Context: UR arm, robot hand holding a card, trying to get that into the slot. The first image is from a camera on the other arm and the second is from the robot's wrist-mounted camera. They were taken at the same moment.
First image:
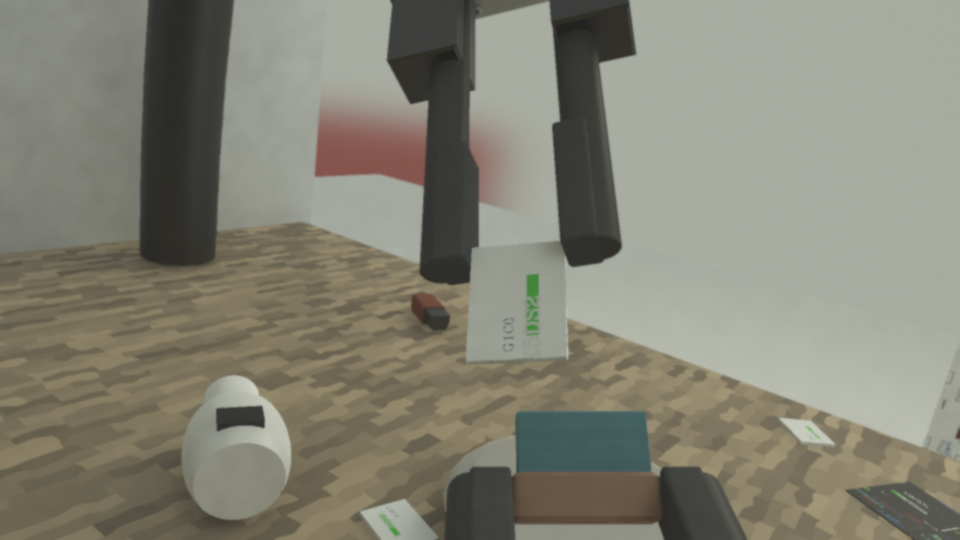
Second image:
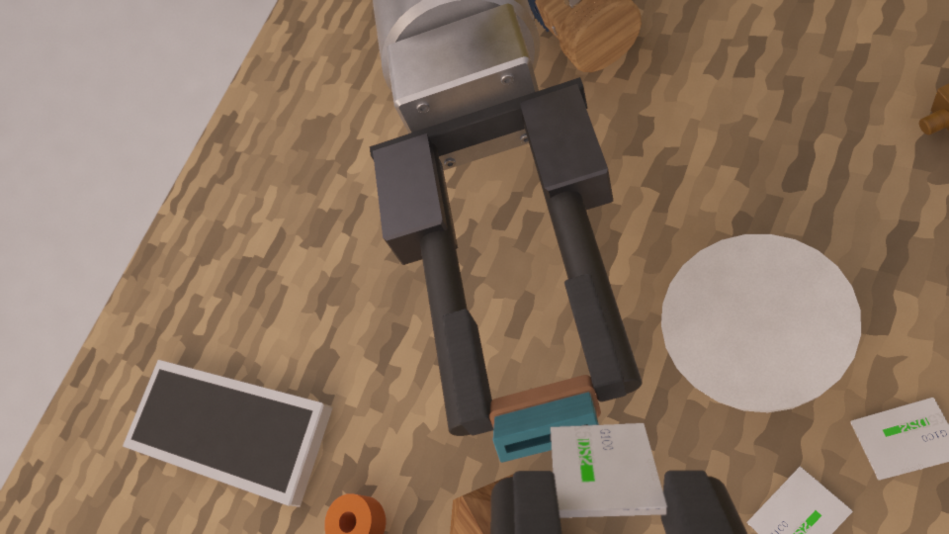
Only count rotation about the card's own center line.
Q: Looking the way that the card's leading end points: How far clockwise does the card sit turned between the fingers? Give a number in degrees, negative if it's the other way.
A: -4.3
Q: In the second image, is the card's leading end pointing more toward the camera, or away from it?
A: Away
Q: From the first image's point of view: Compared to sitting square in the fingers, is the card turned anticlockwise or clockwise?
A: Clockwise
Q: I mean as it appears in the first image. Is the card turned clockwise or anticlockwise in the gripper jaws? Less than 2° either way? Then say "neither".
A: Clockwise
